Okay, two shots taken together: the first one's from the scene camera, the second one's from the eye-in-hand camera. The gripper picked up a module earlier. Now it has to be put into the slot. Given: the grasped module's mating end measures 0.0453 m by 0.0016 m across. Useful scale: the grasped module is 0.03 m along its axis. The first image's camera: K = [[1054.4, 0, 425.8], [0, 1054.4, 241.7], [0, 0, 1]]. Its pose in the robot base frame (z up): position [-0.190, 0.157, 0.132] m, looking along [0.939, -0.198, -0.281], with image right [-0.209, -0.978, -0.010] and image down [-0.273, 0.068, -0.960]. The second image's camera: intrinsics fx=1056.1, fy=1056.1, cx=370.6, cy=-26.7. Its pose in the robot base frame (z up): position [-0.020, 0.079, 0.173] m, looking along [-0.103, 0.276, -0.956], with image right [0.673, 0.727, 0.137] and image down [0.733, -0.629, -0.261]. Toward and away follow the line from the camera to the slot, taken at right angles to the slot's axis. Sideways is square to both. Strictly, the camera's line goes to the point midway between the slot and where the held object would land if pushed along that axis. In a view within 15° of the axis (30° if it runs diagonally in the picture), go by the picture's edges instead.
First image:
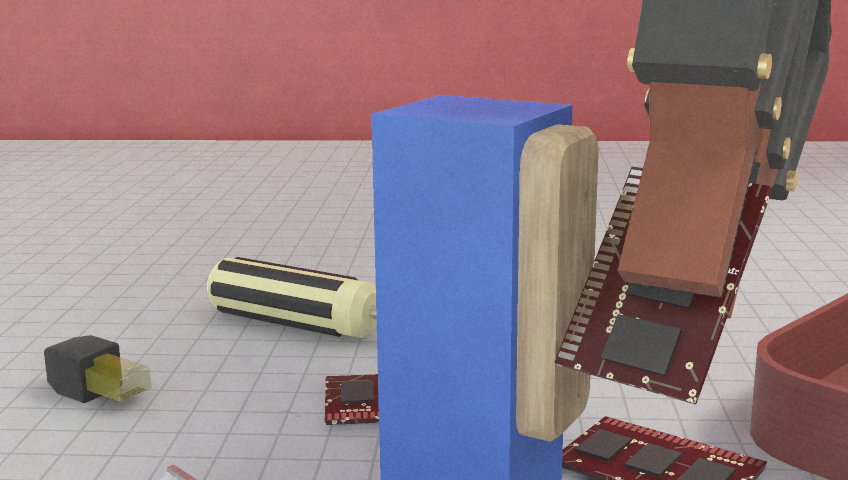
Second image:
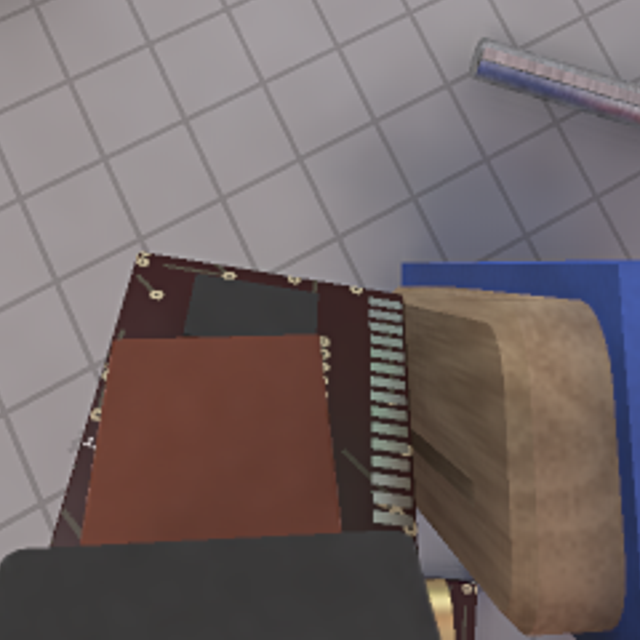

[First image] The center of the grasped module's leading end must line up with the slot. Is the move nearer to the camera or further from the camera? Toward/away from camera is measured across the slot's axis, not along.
further

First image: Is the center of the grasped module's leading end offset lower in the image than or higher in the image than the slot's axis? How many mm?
7 mm higher

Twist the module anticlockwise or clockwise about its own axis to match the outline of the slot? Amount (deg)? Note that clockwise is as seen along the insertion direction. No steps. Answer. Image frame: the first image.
38.9 degrees anticlockwise

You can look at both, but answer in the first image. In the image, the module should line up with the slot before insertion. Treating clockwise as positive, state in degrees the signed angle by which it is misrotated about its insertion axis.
+38.9°

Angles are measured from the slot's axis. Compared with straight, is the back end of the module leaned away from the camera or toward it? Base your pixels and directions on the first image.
Toward the camera

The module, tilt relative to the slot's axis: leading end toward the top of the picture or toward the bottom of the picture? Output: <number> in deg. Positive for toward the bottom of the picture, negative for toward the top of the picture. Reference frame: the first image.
-3.1

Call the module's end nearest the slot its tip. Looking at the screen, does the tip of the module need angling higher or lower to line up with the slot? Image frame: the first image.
Lower
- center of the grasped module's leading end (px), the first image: (594, 263)
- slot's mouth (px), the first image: (582, 297)
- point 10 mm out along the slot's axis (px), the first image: (627, 304)
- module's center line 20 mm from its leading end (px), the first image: (683, 282)
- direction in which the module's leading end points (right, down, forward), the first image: [-0.77, -0.17, 0.62]
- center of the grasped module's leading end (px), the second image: (411, 461)
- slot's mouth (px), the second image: (422, 448)
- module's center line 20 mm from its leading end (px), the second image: (202, 430)
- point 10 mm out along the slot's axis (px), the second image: (325, 451)
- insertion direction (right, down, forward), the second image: [0.99, 0.02, 0.14]
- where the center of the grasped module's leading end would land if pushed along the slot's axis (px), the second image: (437, 460)
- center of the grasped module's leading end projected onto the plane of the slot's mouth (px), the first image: (583, 261)
